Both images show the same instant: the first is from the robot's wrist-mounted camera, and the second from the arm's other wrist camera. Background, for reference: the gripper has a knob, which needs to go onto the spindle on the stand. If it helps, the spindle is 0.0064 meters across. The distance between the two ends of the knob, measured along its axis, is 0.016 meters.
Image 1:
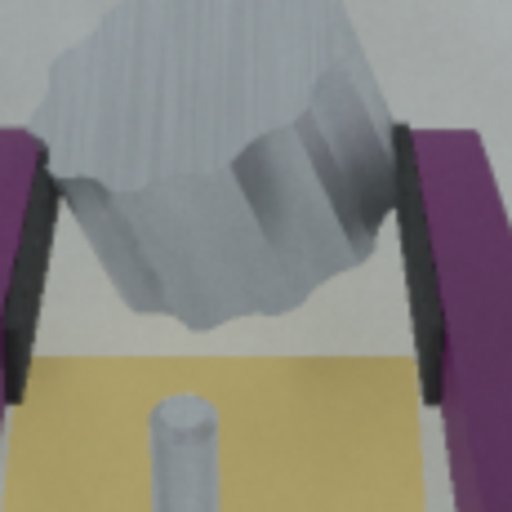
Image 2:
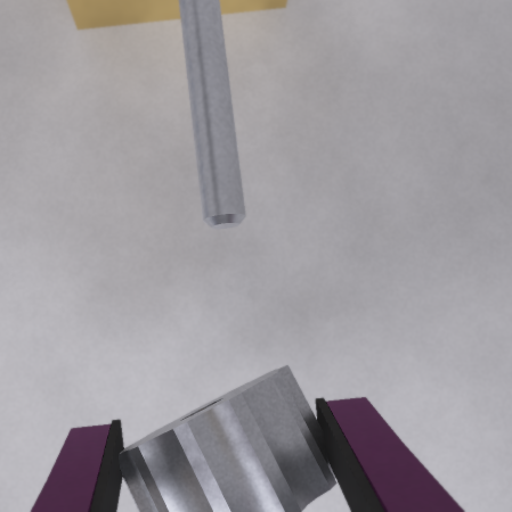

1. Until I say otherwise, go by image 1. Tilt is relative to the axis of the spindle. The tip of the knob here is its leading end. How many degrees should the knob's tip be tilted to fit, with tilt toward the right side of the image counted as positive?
-21°
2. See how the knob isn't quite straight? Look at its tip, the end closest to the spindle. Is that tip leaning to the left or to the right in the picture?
Right
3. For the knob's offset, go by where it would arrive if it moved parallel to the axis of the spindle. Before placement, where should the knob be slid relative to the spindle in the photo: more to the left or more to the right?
It should be slid more to the left.
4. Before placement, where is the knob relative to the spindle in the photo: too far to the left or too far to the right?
It's too far to the right.
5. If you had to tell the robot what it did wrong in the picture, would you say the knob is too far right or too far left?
I'd say it's too far right.
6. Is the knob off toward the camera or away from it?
toward
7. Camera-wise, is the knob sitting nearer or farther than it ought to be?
nearer
